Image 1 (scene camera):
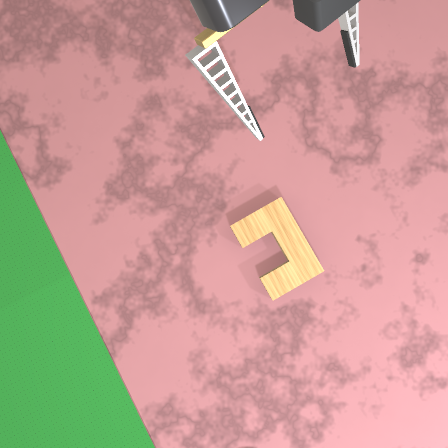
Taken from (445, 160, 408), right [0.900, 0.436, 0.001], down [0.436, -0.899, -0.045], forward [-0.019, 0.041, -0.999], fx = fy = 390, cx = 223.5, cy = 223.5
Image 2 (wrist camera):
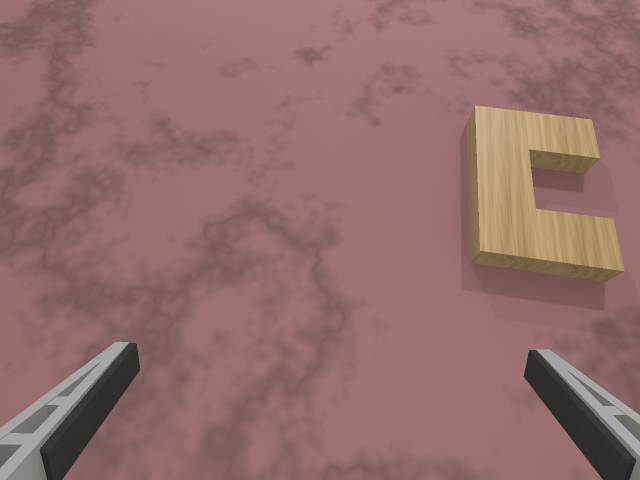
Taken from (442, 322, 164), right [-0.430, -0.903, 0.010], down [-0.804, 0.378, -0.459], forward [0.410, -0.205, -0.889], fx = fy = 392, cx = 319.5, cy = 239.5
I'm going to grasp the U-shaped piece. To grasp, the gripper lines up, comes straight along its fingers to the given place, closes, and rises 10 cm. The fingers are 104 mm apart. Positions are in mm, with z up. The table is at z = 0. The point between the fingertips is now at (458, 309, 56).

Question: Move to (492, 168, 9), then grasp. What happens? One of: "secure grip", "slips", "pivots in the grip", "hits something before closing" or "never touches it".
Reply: secure grip
